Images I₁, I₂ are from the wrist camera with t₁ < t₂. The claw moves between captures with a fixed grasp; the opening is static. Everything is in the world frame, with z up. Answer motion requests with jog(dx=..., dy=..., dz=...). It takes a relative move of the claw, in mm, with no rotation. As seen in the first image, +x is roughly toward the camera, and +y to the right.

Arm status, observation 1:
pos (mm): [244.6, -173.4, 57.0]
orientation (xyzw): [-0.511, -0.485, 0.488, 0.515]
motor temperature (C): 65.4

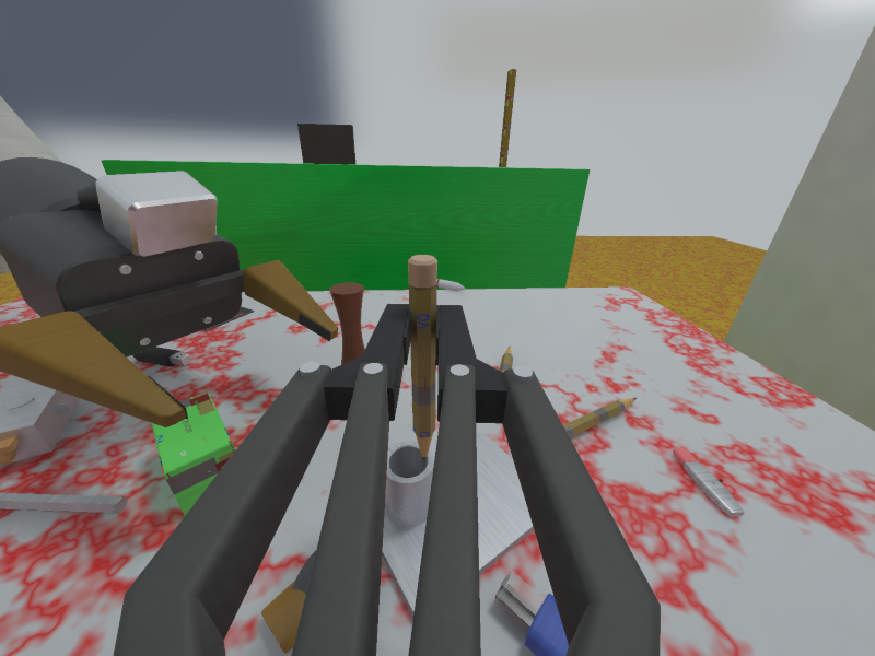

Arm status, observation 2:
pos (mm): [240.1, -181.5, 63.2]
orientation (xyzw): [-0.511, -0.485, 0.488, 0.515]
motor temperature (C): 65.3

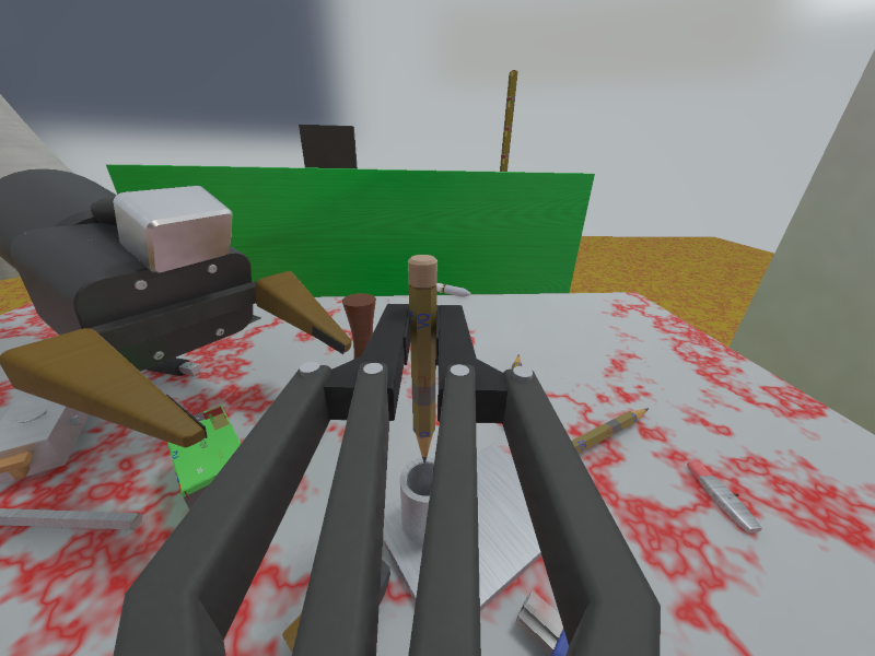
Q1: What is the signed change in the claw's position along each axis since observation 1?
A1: [-4.5, -8.1, 6.2]
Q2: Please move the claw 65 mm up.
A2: jog(dx=0.0, dy=0.0, dz=65.0)
